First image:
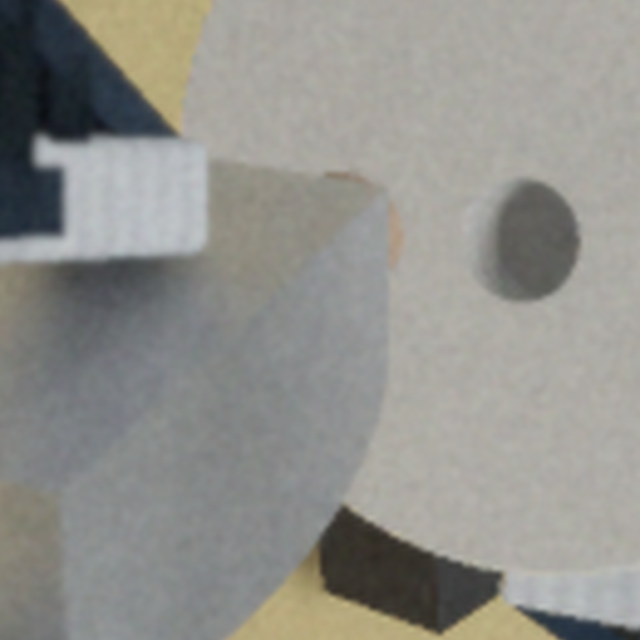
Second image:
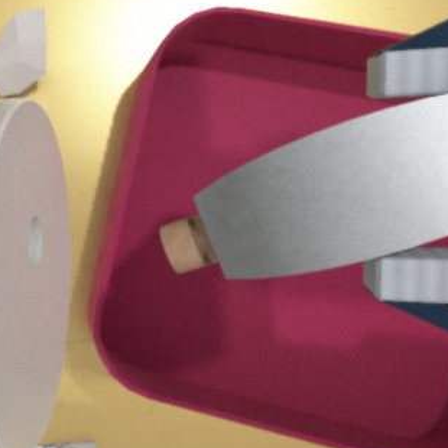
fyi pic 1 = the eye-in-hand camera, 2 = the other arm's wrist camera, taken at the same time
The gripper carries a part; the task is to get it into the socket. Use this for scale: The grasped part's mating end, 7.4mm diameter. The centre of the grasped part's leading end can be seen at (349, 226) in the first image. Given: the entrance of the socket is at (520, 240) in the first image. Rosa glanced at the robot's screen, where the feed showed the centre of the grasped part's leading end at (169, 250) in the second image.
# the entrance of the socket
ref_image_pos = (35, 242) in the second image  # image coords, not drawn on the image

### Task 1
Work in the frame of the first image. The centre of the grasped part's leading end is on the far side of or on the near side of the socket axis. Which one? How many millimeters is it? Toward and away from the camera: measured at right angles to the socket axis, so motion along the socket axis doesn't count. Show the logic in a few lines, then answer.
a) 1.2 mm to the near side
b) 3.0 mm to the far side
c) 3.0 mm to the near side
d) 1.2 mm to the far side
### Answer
The first image: tip at (349, 226), socket at (520, 240)
The second image: tip at (169, 250), socket at (35, 242)
Let g be the gap along the axis, d the offset away from the first image's camera, and s the offset downward in the first image
s ≈ -1.4 mm
In the first image it looks 10.2 mm out along the axis: 0.38 g + 0.92 d + 0.01 s = 10.2
In the second image it looks 19.8 mm out along the axis: 0.97 g + 0.24 d - 0.06 s = 19.8
Solving: g = 19.6 mm, d = 3.0 mm
Answer: b

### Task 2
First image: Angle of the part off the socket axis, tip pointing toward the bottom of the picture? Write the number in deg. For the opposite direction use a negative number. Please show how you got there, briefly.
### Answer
Tip at (349, 226)
30 mm back along its center line: (113, 446)
If it were straight, that would be at (79, 235)
The difference has a component of 213.2 px toward the bottom of the picture
At about 19.85 px/mm, that's 213.2 / 19.85 = 10.7 mm
Its back end leans asin(10.7 / 30) = 21° that way, so its tip points toward the top of the picture
Answer: -21

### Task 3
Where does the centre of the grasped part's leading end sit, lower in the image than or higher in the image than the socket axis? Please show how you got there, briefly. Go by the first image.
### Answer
Tip at (349, 226), socket at (520, 240)
Gap along the axis ≈ 19.7 mm
Pushed straight in, it lands at (478, 222)
Its miss has a component of 19.9 px toward the top of the picture
Scale that way ≈ 14.69 px/mm
Offset = 19.9 / 14.69 = 1.4 mm
Answer: higher

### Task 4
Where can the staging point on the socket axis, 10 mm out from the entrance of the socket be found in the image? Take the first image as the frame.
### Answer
(459, 243)

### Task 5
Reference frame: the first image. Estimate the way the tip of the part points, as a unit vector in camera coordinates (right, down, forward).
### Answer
[0.50, -0.36, 0.79]

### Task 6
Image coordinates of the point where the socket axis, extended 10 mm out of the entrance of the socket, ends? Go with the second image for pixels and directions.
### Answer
(100, 244)

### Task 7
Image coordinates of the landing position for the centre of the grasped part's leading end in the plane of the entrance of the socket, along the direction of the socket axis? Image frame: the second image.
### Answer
(40, 246)

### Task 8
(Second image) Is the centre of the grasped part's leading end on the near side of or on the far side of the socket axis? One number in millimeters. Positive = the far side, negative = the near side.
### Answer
3.2
